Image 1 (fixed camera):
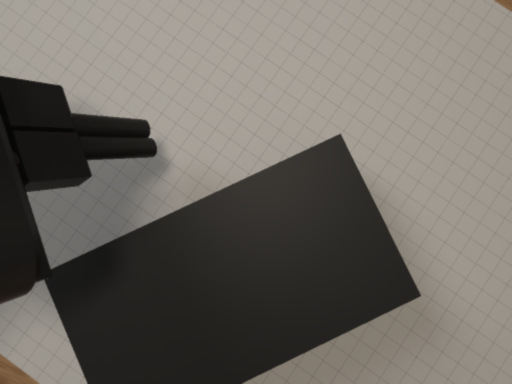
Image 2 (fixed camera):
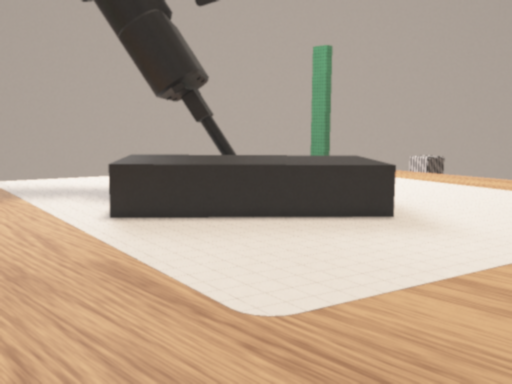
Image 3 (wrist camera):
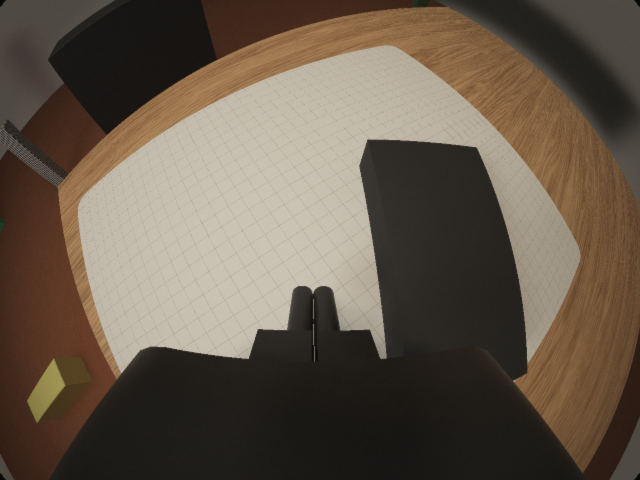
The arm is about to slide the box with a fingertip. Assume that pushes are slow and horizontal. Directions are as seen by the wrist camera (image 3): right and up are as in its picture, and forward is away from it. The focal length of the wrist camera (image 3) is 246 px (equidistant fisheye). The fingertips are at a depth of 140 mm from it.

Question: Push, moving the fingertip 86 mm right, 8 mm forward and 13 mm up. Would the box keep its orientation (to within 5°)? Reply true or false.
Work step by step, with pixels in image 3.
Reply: The push goes from (312, 294) to (444, 267).
In image 3, it goes mostly right.
The center of mass is at (450, 264). Projected to the push's height, it's at (458, 261).
The push's line passes through the center of mass.
Pushing right, through the center of mass, slides it with almost no turn.
Answer: true

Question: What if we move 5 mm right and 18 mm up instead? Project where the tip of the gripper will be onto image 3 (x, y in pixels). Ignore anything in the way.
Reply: (321, 262)

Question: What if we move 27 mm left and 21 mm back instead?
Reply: (258, 302)
